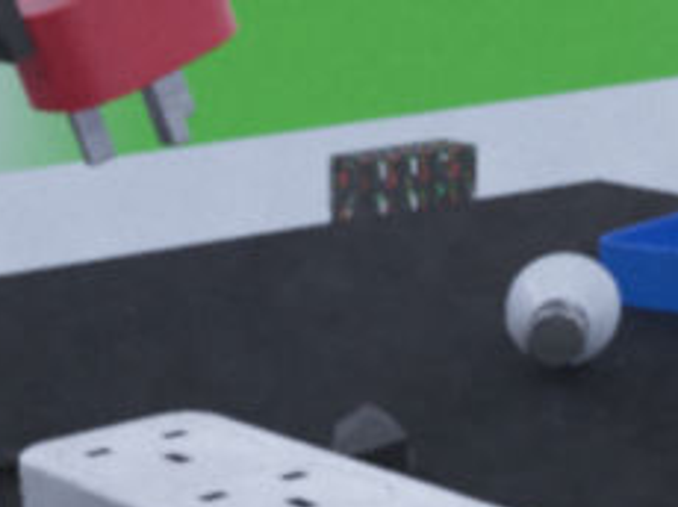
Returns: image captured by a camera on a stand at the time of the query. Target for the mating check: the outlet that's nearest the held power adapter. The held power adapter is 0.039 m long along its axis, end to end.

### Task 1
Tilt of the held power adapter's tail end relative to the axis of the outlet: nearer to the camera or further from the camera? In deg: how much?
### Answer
6° nearer
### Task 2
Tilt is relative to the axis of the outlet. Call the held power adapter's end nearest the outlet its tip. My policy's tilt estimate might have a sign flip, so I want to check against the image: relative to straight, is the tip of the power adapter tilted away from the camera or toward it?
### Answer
The tip is tilted away from the camera.
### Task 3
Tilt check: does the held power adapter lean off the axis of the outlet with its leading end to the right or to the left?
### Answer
Right
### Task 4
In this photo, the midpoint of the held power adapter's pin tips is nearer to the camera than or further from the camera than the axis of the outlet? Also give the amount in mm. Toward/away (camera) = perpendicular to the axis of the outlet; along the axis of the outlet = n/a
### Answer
Can't tell exactly from this view: probably between 0.0 mm and 10.0 mm further. A closer look or another angle would help.
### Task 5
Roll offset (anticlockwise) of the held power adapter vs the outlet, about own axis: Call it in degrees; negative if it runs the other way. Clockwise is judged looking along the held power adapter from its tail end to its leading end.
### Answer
-7
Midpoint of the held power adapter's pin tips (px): (160, 141)
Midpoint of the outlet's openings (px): (159, 451)
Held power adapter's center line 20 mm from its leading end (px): (128, 56)
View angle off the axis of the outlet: 74°
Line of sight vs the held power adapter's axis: 77°
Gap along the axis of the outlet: 71.0 mm
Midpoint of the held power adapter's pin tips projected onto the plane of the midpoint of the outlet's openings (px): (174, 447)
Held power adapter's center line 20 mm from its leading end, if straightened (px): (156, 48)
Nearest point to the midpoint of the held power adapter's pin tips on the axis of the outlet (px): (144, 144)
